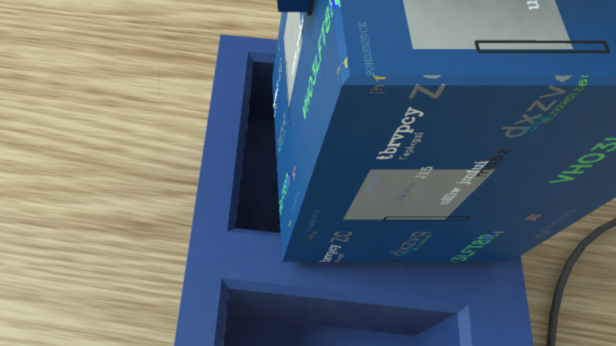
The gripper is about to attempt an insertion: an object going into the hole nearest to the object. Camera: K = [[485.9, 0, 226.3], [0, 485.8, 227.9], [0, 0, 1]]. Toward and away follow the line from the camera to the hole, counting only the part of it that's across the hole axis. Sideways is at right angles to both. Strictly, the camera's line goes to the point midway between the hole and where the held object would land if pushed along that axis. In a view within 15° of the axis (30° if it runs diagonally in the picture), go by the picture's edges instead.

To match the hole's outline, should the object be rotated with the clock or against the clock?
with
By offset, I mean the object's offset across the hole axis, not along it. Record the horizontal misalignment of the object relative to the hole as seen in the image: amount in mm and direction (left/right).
11.3 mm right
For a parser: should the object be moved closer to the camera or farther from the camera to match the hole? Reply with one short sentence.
It should be moved farther from the camera.
